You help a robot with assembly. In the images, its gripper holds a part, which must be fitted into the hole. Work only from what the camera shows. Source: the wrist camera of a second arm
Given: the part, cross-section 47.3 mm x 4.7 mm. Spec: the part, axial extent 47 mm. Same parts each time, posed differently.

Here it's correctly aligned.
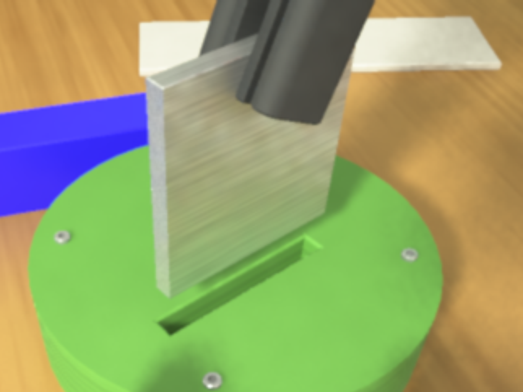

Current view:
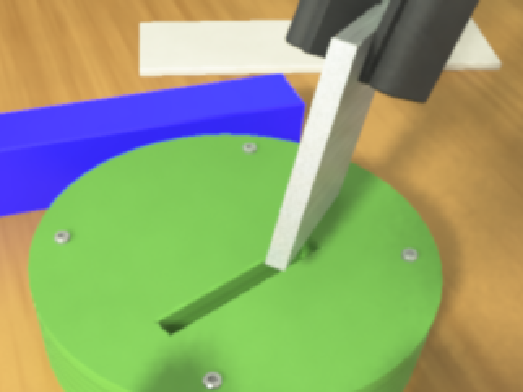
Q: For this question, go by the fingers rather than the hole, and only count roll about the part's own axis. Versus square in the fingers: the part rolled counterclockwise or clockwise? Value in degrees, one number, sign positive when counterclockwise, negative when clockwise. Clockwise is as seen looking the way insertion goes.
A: 26
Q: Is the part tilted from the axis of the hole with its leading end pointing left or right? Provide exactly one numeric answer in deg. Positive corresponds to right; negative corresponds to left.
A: -9
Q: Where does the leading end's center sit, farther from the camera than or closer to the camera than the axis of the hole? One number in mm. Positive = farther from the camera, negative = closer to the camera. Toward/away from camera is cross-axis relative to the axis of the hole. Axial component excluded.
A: 15.1
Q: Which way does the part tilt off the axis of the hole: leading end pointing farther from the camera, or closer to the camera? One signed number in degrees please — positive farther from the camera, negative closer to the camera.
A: -10

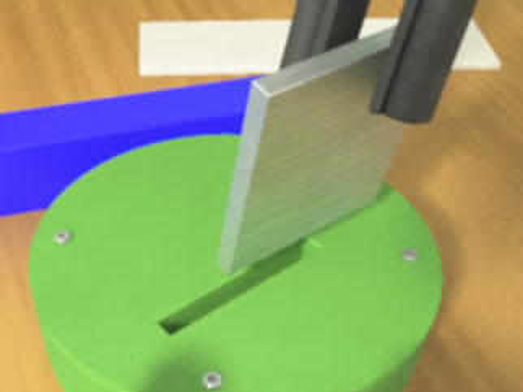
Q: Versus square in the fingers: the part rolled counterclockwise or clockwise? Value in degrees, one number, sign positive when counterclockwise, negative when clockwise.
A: -21
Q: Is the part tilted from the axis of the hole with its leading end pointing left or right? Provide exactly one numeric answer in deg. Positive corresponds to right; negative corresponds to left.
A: -7
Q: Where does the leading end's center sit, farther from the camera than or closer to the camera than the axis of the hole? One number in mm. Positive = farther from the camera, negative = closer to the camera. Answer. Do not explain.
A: 11.6
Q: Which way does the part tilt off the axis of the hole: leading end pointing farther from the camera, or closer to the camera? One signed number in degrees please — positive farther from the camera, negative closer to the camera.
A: 7

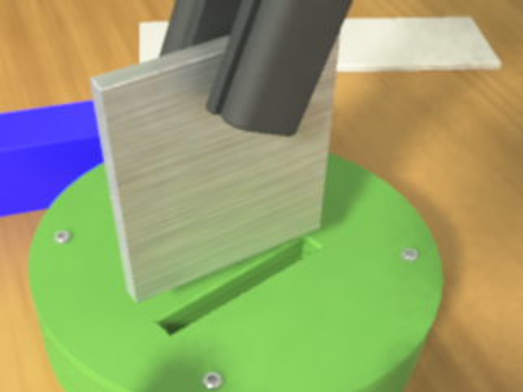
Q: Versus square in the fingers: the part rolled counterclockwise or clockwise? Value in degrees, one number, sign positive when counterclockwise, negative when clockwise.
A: -10
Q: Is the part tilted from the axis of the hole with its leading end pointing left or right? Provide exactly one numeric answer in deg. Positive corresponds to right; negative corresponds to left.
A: 3
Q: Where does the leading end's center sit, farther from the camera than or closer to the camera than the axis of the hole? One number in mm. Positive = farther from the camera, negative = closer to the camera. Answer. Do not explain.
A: -5.2
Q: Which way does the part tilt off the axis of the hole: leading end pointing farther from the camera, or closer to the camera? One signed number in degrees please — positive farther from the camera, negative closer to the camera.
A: -1

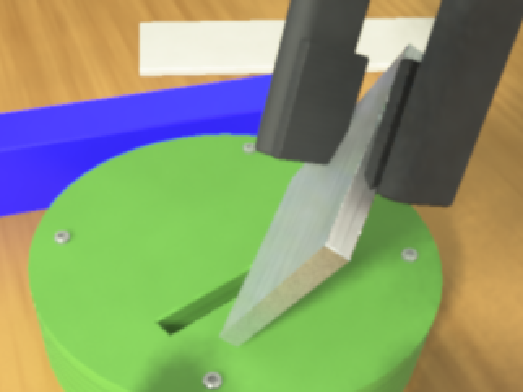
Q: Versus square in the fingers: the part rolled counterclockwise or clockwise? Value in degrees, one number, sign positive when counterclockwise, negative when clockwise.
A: 31
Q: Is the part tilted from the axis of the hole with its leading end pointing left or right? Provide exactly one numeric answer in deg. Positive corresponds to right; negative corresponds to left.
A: -21
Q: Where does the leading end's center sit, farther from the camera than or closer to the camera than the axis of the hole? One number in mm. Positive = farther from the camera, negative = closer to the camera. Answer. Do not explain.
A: -0.1
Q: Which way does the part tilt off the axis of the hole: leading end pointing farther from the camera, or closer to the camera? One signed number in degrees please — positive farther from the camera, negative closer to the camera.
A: 21

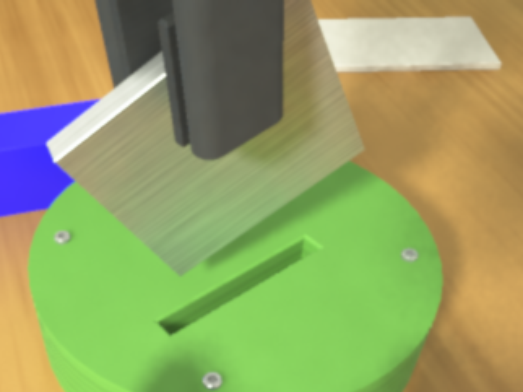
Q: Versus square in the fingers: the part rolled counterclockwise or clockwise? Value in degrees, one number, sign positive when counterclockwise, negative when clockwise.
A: -18
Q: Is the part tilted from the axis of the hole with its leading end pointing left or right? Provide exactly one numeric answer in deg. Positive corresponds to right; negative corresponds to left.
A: 23
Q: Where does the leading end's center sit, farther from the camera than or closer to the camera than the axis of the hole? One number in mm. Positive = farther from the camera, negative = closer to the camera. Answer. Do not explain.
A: 0.8
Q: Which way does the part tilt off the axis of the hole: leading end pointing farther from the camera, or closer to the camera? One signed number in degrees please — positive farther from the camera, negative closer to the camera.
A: 24

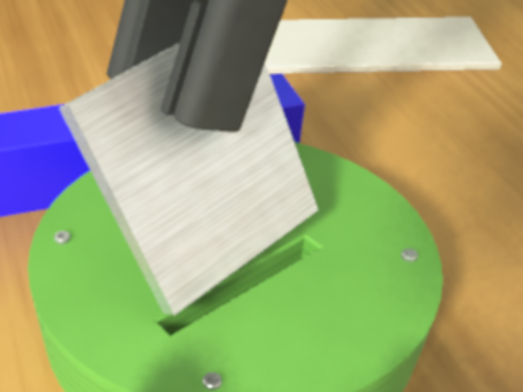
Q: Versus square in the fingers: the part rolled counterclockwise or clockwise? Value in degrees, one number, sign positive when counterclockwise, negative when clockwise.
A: 2
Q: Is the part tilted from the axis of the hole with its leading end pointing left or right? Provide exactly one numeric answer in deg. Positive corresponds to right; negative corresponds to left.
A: 26
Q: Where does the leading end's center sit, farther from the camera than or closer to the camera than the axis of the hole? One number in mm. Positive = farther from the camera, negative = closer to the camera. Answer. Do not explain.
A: -0.2
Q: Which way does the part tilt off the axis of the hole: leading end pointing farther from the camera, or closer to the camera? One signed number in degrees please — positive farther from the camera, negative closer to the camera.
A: -20

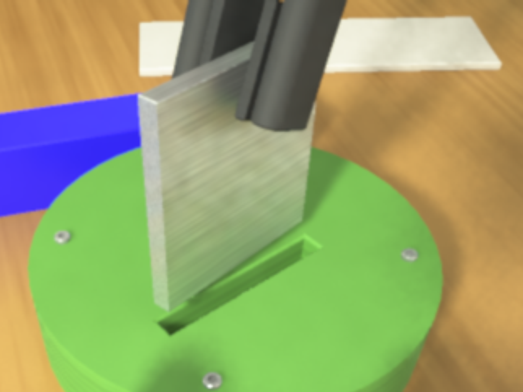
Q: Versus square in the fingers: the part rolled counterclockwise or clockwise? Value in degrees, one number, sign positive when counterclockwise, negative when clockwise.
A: -10
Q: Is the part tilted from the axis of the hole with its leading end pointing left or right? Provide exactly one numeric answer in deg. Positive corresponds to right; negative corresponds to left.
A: 2
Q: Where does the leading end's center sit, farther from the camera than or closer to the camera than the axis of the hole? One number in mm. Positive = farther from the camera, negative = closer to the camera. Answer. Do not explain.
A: 1.9
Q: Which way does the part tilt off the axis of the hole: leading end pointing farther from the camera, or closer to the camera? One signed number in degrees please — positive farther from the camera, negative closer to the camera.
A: -4
